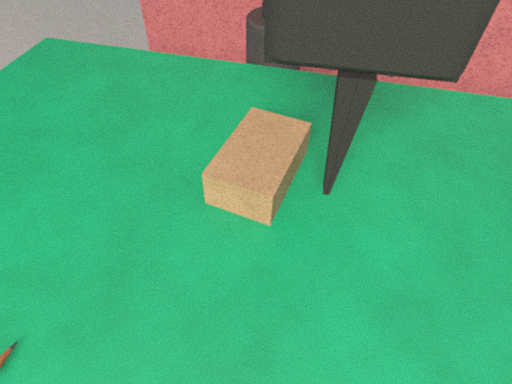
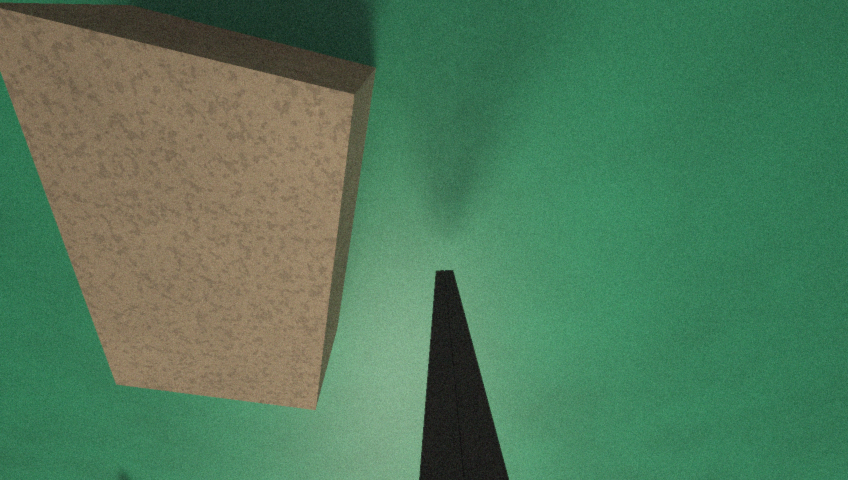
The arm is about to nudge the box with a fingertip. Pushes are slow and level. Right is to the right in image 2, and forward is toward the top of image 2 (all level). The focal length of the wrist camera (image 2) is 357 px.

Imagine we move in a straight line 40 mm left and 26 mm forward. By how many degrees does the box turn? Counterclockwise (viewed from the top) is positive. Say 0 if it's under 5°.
15

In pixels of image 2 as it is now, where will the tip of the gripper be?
(303, 213)
